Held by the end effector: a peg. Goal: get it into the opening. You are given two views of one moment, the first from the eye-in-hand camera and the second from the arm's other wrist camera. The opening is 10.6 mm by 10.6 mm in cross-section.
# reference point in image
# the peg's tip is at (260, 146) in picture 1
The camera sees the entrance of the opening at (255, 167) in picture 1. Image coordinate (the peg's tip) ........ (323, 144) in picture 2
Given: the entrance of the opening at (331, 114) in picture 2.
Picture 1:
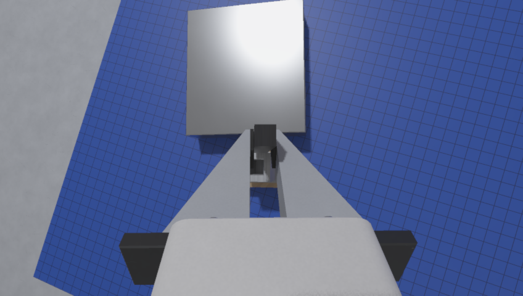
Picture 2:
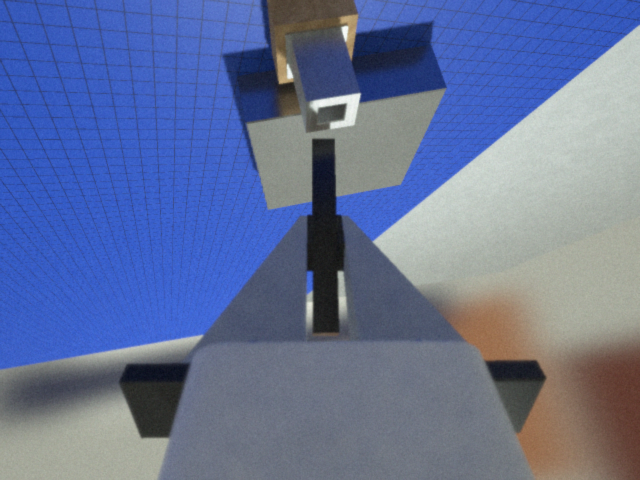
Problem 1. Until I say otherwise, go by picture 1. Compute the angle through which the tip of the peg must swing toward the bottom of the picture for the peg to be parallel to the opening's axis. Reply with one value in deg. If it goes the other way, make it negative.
0.8
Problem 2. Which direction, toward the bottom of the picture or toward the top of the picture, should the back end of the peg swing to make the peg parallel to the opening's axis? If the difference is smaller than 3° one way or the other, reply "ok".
ok
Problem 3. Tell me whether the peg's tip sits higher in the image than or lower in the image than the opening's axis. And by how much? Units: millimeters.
14 mm higher
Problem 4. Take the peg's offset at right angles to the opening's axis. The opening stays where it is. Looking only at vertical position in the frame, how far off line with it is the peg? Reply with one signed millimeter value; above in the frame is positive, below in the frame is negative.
+14 mm
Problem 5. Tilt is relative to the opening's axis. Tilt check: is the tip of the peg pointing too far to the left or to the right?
left
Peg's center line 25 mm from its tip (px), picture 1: (261, 143)
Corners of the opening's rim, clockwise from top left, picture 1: (248, 159), (263, 159), (263, 174), (248, 174)
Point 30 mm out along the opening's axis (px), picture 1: (246, 166)
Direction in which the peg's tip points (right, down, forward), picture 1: [-0.02, 0.06, 1.00]
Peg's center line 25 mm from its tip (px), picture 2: (323, 200)
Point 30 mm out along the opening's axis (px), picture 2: (349, 183)
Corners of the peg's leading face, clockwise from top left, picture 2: (311, 138), (334, 138), (333, 150), (311, 150)
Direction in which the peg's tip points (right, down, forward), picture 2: [-0.01, -0.95, 0.32]
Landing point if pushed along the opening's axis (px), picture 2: (320, 136)
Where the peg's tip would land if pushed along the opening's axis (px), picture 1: (261, 146)
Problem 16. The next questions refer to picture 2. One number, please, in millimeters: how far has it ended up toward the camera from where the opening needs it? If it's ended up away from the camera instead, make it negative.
-13 mm
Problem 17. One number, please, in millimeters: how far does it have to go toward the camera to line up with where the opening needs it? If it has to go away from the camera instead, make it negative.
+13 mm
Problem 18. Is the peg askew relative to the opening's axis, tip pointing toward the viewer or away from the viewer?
Away
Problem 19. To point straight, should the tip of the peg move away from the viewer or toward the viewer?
toward
